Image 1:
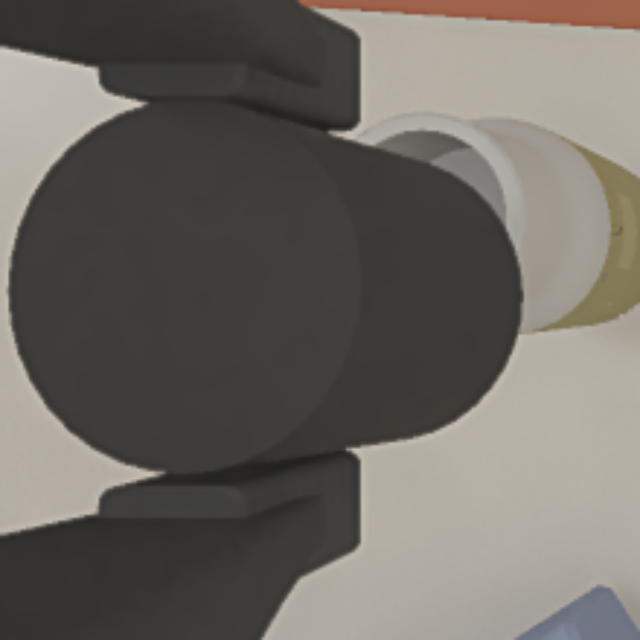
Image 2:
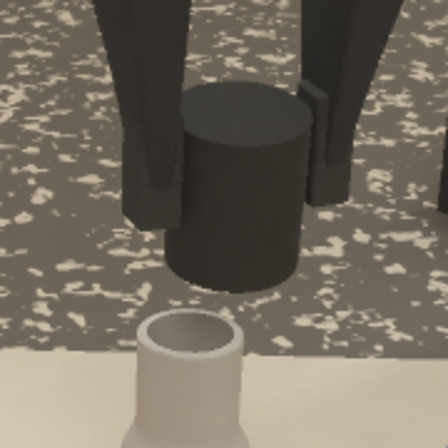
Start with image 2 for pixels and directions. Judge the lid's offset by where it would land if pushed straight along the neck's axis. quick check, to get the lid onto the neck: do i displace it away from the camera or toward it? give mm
toward the camera, 4.9 mm

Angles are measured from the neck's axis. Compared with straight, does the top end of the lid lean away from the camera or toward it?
toward

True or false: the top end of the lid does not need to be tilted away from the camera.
False

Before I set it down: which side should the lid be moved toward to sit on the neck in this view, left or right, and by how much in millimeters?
Left, 7.3 millimeters

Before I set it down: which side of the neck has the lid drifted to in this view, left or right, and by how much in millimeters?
Right, 7.3 millimeters
